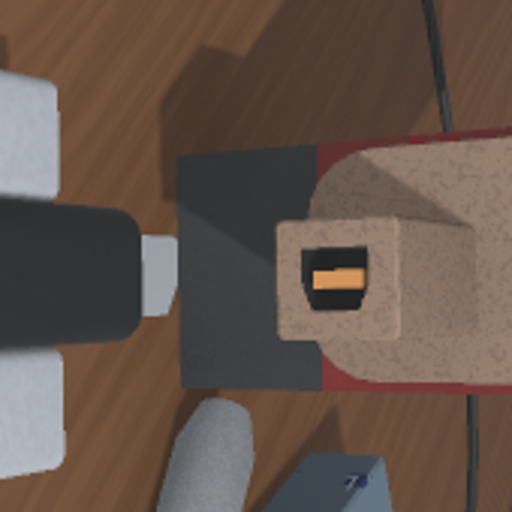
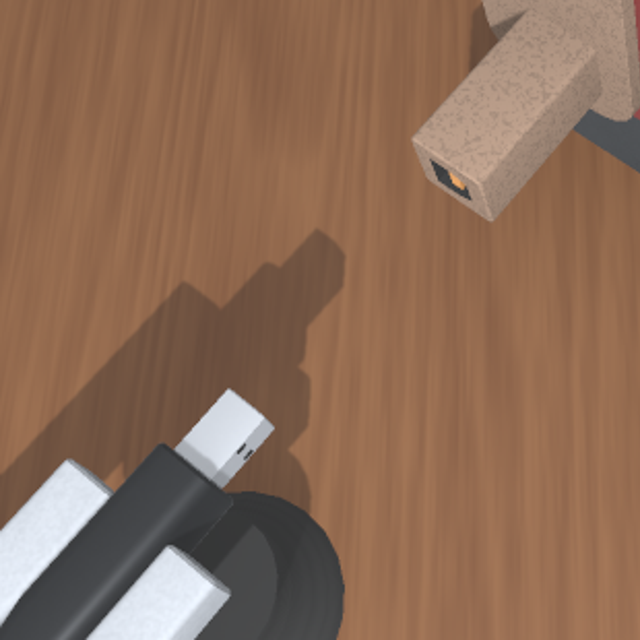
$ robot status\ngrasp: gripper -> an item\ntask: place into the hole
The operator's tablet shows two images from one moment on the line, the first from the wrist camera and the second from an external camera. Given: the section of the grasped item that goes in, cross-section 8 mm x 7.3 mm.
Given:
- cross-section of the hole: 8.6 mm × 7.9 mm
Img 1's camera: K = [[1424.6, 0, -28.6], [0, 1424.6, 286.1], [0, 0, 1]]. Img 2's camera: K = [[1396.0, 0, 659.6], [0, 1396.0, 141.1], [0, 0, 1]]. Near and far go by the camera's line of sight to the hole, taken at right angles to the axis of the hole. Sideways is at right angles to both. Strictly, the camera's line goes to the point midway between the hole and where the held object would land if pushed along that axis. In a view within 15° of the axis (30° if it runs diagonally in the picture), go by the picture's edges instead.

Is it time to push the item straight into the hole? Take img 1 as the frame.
Yes. It's lined up and straight, so push it straight in.
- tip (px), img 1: [141, 277]
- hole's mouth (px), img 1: [334, 279]
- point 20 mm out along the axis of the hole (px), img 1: [266, 277]
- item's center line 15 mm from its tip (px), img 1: [57, 276]
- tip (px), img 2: [253, 409]
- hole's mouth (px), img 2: [451, 181]
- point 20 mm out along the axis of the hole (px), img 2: [372, 271]
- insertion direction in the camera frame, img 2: [0.59, -0.72, 0.36]
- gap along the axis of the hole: 4.81 cm
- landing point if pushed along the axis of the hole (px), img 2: [452, 182]
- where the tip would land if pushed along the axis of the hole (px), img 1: [334, 280]
